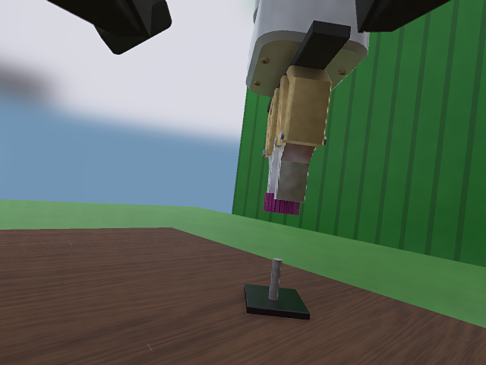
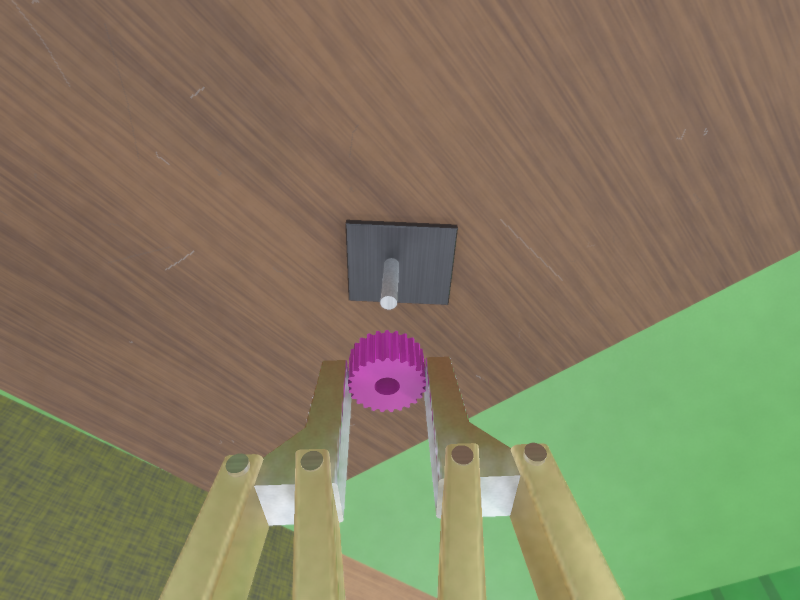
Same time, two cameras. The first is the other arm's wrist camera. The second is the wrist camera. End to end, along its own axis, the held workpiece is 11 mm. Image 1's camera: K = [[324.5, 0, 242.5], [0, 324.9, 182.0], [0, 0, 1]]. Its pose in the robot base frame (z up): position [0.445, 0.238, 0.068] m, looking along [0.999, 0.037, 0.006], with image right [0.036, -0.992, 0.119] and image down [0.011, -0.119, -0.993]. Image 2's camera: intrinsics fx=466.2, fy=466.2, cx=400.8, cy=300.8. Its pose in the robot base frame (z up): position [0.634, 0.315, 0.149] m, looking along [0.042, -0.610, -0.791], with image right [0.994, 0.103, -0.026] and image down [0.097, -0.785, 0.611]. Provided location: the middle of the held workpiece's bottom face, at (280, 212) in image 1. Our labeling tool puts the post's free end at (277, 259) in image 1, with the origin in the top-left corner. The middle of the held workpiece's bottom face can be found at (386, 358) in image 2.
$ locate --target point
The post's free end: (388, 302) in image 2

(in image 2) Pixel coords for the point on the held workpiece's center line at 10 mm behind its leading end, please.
(387, 384)
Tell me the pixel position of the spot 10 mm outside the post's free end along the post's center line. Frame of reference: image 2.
(387, 322)
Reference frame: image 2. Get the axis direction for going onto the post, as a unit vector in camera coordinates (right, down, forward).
[0.03, -0.61, 0.79]
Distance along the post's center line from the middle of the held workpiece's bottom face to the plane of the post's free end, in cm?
2.71 cm
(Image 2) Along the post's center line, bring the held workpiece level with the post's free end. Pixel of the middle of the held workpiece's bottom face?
(390, 299)
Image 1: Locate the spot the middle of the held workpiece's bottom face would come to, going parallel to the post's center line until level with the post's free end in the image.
(275, 258)
